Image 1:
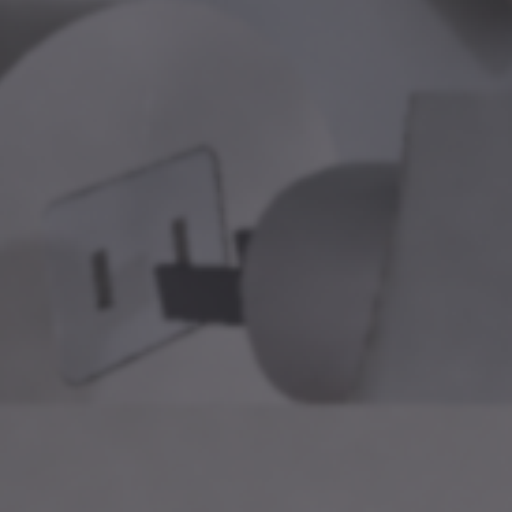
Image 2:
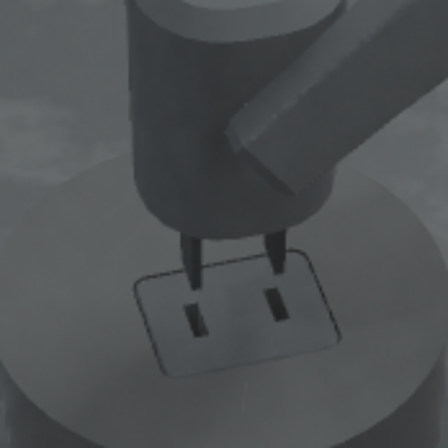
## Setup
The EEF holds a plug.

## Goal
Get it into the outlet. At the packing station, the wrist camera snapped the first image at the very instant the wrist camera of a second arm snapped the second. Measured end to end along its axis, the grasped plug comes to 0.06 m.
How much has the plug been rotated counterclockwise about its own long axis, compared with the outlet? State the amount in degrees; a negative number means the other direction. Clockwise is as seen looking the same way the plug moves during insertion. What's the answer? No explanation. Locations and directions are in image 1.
0
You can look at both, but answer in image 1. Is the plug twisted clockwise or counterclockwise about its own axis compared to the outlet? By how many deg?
0°
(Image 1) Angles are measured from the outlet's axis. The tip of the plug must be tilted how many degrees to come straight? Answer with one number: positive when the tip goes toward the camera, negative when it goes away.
+3°
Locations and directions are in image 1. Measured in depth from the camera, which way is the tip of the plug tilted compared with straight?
Away from the camera
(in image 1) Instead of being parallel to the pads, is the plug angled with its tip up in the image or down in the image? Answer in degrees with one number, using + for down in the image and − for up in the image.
13
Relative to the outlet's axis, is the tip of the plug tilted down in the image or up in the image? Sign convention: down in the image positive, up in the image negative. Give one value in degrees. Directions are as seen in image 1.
6
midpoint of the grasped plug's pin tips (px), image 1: [201, 273]
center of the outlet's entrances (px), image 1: [142, 262]
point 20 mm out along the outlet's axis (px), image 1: [267, 290]
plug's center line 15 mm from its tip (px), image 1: [296, 278]
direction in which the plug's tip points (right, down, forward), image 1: [-0.77, 0.02, 0.63]
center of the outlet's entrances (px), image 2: [236, 312]
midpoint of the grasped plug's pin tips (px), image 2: [232, 267]
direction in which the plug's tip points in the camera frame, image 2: [-0.08, 0.47, 0.88]
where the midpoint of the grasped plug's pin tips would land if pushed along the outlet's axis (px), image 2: [234, 313]
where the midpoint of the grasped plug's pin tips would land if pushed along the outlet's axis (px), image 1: [144, 260]
